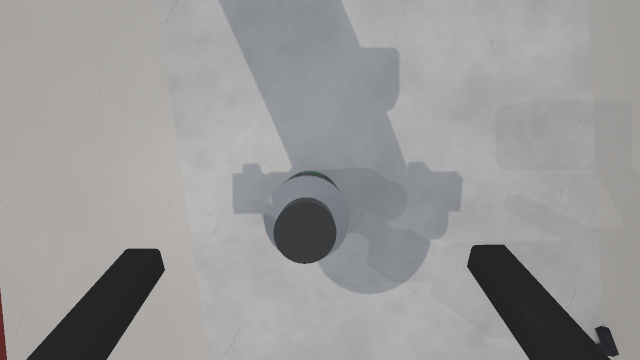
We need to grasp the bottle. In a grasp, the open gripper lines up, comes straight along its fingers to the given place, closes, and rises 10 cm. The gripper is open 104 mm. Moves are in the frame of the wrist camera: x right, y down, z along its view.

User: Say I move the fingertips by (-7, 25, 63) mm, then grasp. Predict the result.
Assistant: The fingers miss it, and close on air.

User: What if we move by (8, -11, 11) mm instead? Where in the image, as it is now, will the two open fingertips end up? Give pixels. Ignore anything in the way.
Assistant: (198, 223) and (475, 221)

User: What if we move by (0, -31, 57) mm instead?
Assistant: (218, 172) and (416, 170)
